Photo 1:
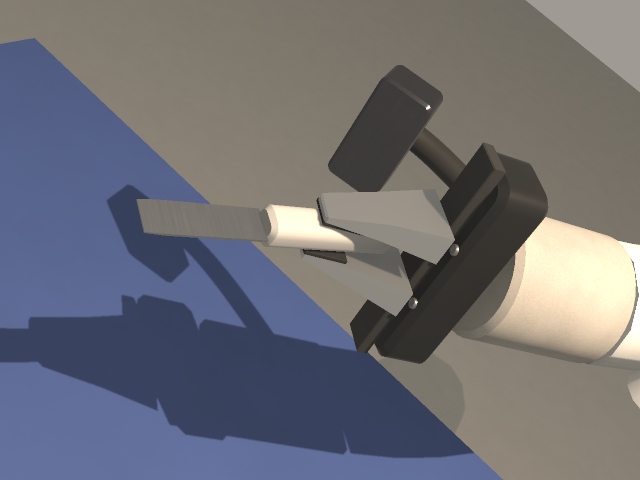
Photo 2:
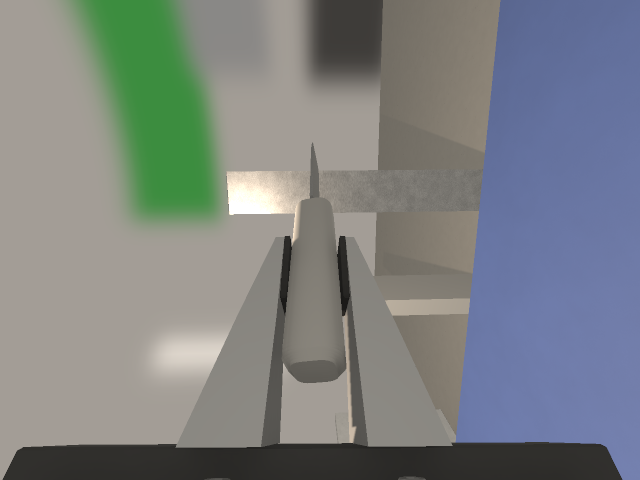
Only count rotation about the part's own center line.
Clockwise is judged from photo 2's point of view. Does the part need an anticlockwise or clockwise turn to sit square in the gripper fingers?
Clockwise

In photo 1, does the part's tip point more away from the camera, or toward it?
Toward
